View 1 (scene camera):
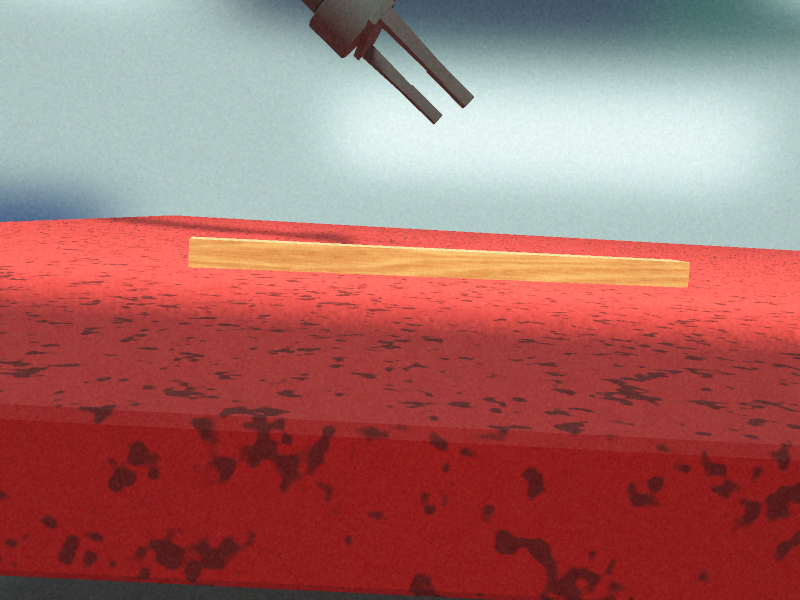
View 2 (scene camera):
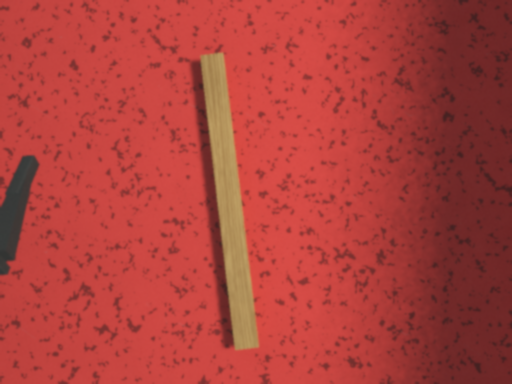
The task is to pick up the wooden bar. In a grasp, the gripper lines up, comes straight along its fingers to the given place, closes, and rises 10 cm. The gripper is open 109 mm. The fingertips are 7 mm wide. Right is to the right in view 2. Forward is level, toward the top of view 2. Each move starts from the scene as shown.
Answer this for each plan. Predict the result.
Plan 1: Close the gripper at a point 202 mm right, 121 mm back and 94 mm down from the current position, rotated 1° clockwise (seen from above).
It slips out as the fingers close.
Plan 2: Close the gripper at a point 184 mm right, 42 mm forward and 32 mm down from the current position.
The fingers miss it, and close on air.
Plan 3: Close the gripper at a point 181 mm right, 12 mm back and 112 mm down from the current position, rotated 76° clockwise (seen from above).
A finger hits the wooden bar on the way in.
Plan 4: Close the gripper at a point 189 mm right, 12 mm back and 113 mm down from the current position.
A finger hits the table on the way in.
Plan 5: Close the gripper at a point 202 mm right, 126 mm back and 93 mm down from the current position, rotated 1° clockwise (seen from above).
The fingers miss it, and close on air.
